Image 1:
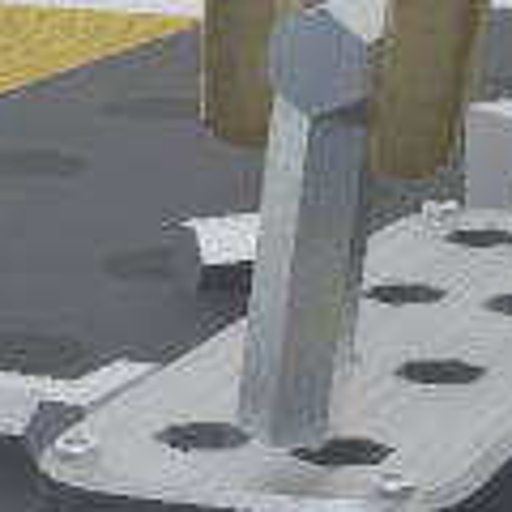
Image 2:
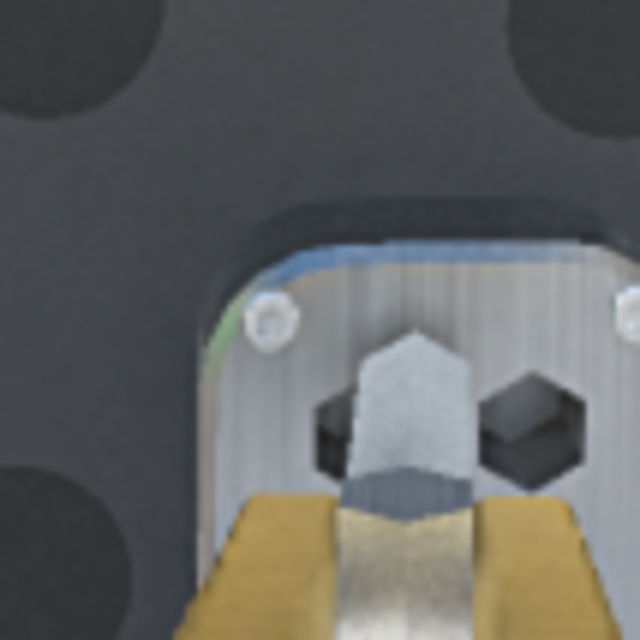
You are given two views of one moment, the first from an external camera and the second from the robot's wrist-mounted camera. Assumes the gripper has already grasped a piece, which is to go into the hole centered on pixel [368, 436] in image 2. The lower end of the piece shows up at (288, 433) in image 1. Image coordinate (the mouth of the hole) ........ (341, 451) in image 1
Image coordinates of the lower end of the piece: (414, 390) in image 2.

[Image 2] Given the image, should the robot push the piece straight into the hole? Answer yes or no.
No. Tilt the piece's rear end 7° to the right and 2° further from the camera, pivoting on its tip. Shift the piece 4.6 mm to the left and 3.4 mm further from the camera. Then guide it straight in.
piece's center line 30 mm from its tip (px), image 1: (328, 110)
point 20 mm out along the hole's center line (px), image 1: (342, 237)
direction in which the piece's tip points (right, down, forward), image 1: [-0.11, 0.95, 0.30]
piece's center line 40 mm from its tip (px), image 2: (403, 601)
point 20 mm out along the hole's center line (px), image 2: (392, 534)
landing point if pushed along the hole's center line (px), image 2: (411, 380)
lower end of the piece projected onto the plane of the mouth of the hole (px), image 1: (288, 461)

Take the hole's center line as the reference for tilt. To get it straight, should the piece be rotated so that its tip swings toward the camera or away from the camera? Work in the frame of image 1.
Toward the camera

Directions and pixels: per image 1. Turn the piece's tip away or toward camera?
toward
